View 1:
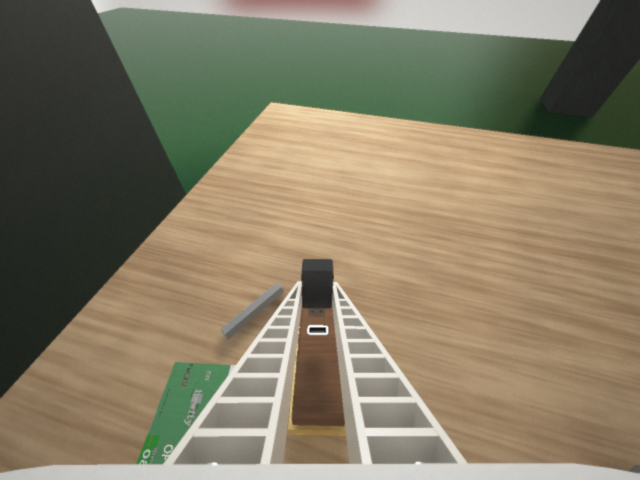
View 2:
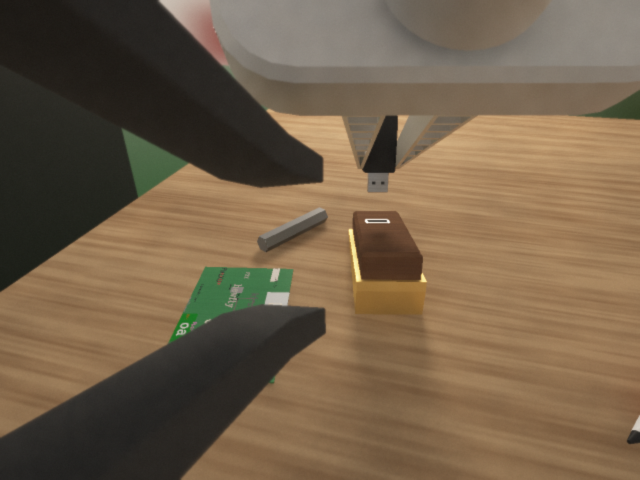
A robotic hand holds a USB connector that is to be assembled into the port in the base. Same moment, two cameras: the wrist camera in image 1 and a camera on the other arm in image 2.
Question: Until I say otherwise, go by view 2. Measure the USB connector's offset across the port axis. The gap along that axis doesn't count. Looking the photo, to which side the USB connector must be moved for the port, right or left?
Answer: Right
